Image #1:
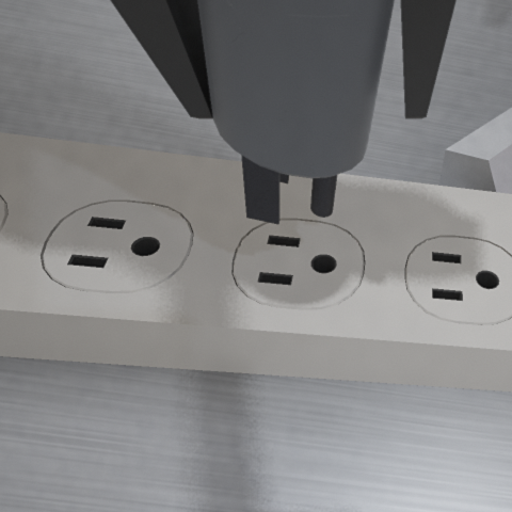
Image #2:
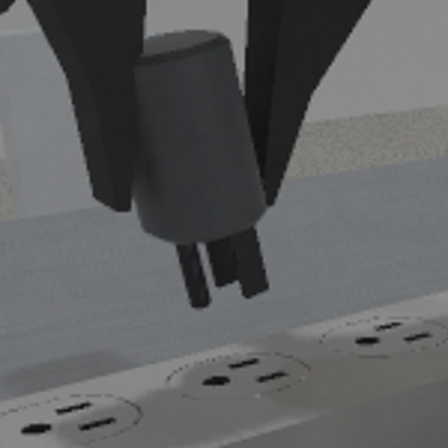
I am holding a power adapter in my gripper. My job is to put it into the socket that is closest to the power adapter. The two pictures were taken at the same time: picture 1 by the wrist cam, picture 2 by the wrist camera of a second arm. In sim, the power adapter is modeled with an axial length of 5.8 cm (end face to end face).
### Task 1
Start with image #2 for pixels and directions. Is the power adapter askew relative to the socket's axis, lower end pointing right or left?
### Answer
right
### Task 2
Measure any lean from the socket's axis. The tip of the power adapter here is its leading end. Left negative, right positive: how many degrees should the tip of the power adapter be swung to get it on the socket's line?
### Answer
-8°
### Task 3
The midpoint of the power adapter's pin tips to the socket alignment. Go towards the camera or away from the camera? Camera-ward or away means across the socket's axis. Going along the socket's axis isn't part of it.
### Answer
towards
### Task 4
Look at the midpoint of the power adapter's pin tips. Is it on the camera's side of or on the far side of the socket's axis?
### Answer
far side
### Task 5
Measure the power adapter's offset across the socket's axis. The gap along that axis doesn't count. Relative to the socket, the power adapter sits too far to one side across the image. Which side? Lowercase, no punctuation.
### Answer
left
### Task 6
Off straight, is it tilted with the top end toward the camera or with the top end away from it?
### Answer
Top toward
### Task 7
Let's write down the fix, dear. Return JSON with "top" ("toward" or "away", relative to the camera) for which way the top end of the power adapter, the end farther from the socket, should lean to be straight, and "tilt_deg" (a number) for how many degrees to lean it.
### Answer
{"top": "away", "tilt_deg": 5}
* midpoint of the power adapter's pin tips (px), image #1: [293, 204]
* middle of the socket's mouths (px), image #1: [300, 261]
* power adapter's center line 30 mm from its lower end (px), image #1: [298, 52]
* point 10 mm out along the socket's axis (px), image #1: [295, 231]
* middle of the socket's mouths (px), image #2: [238, 375]
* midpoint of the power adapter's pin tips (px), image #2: [223, 296]
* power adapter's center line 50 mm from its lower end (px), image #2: [170, 80]
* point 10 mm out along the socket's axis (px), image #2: [234, 334]
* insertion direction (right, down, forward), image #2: [0.04, 0.94, 0.33]
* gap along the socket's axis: 19 mm
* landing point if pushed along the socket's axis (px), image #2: [230, 374]
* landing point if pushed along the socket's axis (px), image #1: [304, 266]
